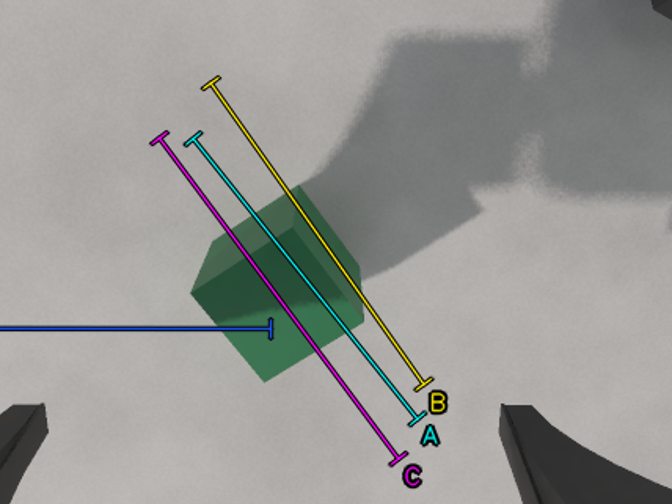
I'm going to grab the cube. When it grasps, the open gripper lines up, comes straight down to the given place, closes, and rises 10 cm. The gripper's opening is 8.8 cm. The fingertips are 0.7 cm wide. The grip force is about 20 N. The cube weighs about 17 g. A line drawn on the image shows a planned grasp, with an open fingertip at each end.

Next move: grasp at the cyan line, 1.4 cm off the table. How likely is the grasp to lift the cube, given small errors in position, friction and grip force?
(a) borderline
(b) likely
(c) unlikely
b
